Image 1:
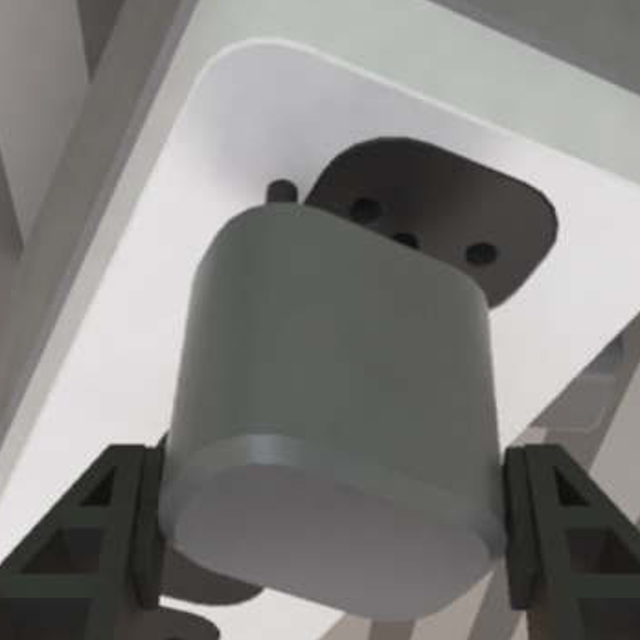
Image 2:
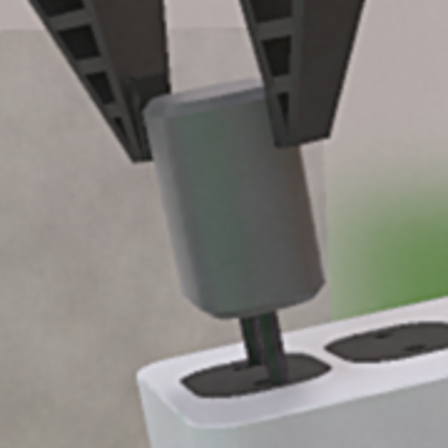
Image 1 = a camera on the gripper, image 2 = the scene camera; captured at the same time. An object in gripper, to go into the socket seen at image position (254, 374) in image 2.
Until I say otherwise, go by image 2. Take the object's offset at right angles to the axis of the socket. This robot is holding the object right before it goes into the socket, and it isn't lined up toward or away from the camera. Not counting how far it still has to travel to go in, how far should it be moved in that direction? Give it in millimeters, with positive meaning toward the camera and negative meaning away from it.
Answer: -12.6 mm
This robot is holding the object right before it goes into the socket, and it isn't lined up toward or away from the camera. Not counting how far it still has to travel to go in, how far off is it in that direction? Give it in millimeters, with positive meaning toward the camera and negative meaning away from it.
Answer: +12.6 mm
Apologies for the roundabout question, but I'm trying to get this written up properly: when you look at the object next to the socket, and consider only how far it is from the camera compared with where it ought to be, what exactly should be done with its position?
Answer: Move it farther from the camera
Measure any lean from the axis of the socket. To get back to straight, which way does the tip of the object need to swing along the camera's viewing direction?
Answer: Toward the camera
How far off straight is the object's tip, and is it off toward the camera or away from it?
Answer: 2.6°, away from the camera
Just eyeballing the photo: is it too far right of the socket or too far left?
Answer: It's too far right.
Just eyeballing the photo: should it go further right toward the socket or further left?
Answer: It should go further left.
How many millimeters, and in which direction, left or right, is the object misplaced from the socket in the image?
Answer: 3.0 mm, right
